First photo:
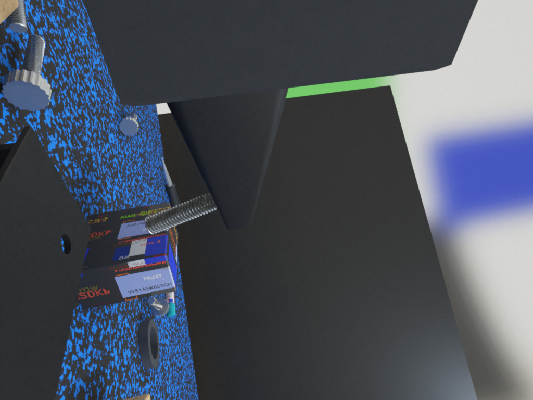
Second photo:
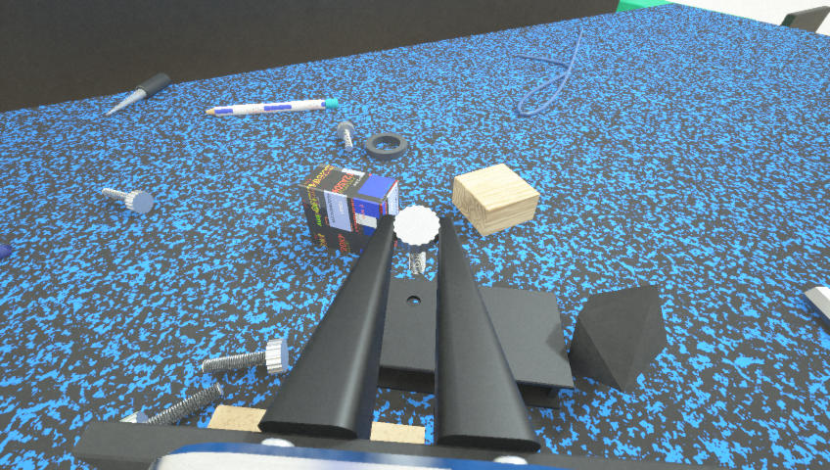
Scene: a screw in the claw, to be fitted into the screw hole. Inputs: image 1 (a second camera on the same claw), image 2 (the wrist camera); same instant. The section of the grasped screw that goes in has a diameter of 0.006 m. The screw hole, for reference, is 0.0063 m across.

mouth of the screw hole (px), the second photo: (413, 301)
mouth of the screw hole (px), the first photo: (66, 244)
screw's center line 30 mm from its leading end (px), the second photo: (416, 228)
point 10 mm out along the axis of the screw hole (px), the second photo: (413, 287)
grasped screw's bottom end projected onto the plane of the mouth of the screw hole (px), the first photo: (60, 241)

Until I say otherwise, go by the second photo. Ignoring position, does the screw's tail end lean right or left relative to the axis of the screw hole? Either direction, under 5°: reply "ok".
ok
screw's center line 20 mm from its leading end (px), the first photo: (208, 202)
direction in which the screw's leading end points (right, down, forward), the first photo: [-0.93, 0.36, 0.09]

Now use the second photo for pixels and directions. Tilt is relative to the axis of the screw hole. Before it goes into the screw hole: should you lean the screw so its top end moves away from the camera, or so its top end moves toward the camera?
away

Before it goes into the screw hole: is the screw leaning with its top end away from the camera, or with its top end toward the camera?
toward
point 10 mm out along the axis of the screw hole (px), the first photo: (99, 238)

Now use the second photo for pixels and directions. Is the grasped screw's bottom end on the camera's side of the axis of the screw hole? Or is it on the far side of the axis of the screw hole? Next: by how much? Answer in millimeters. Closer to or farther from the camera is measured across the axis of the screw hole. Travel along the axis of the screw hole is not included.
camera's side, 3.5 mm
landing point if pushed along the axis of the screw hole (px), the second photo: (416, 308)
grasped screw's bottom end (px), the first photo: (149, 226)
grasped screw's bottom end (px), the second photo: (417, 268)
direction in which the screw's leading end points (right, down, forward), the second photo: [0.02, 0.49, 0.87]
